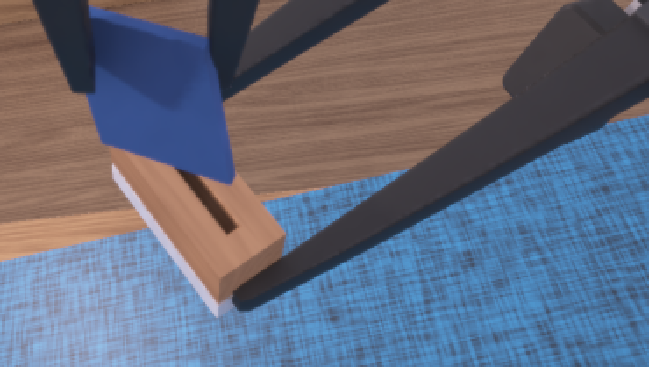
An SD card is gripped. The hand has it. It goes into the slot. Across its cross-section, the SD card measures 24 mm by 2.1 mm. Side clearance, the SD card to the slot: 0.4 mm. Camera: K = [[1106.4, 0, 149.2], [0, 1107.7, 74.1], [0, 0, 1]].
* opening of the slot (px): (194, 180)
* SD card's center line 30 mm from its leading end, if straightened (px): (164, 64)
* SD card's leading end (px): (167, 159)
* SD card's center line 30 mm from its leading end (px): (134, 31)
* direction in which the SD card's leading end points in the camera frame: [0.17, 0.67, 0.73]
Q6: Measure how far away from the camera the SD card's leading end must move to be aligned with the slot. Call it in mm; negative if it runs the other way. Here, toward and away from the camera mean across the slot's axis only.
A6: 10
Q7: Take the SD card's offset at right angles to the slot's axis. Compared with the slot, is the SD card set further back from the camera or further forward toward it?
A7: Further forward
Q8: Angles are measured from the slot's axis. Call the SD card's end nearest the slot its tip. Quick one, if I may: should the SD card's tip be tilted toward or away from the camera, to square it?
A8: Away
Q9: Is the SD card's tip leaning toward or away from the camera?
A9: It's leaning toward the camera.
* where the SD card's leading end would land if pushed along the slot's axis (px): (169, 227)
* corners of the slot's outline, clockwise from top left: (151, 136), (163, 129), (239, 226), (227, 234)
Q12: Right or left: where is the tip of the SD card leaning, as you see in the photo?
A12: right
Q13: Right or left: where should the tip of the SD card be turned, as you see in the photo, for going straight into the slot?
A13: left
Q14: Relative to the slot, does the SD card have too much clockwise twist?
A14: No.
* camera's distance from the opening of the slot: 21.0 cm
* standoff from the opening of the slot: 28 mm
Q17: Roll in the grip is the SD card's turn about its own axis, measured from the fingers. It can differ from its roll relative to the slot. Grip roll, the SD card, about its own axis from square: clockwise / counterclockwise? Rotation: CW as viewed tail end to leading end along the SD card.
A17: clockwise
